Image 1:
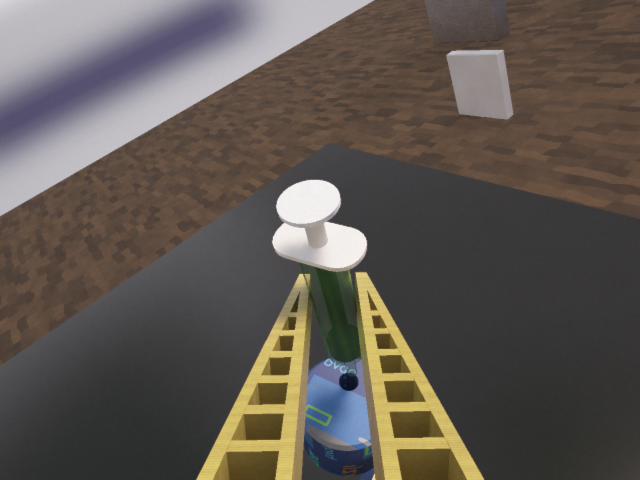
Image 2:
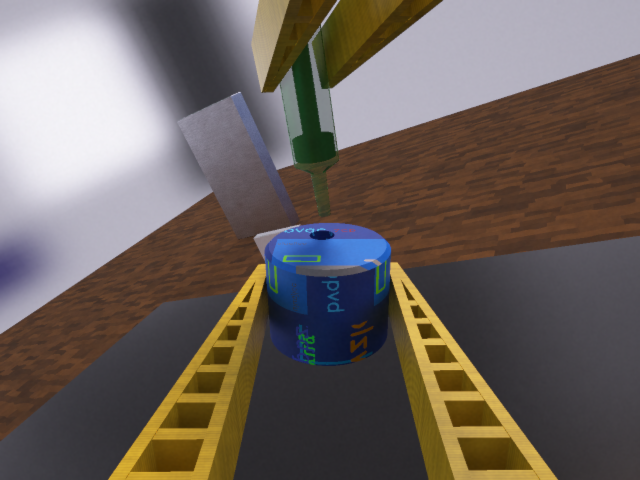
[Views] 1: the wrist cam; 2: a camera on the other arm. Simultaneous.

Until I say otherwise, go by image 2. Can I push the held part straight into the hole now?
No. Tilt the held part's back end 7° right and 3° away from the camera, pivoting on its tip. Then slide it straight in.
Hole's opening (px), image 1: (348,381)
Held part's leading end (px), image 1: (352,372)
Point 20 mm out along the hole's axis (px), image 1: (349,356)
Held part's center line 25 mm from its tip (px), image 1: (343,337)
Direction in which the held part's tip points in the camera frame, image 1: [0.17, 0.68, 0.71]
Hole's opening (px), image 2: (322,235)
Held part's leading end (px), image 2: (324,214)
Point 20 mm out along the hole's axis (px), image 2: (320,173)
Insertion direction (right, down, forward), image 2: [0.02, 0.92, 0.39]
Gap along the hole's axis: 6.5 mm
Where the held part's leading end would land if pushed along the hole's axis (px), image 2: (325,233)
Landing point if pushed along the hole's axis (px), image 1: (352,380)
